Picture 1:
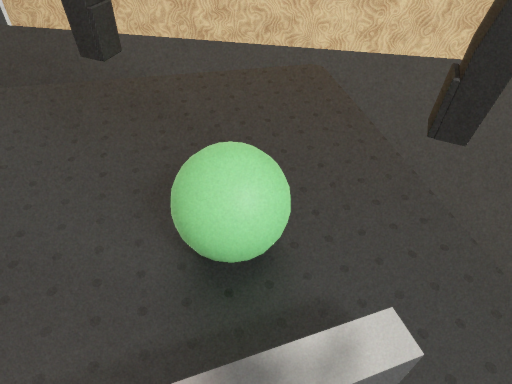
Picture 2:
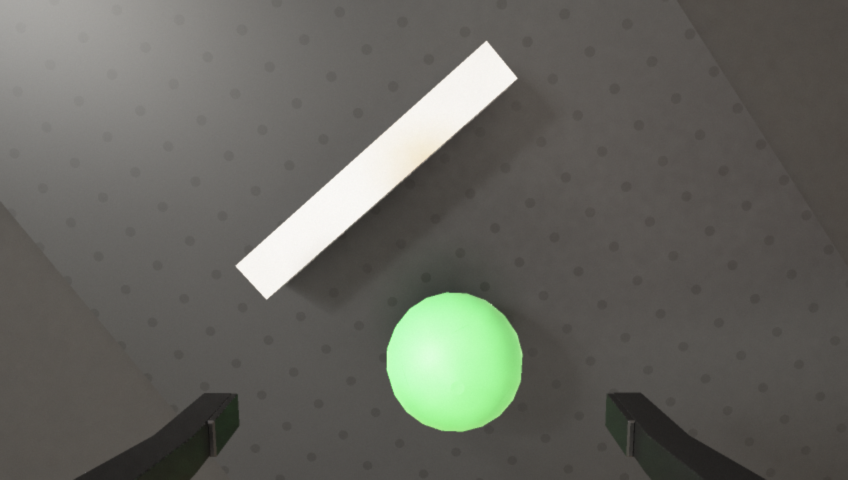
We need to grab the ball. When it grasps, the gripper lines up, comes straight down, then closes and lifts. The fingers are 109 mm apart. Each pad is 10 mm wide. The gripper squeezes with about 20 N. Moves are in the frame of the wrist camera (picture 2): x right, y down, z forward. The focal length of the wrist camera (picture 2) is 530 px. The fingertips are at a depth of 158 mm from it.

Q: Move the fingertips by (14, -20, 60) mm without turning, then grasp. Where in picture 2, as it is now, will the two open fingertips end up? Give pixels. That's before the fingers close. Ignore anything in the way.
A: (324, 315) and (590, 314)

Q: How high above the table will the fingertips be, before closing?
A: 34 mm

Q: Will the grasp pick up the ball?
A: No

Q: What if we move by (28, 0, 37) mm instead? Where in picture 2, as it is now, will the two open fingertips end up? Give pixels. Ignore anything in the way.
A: (350, 377) and (647, 376)
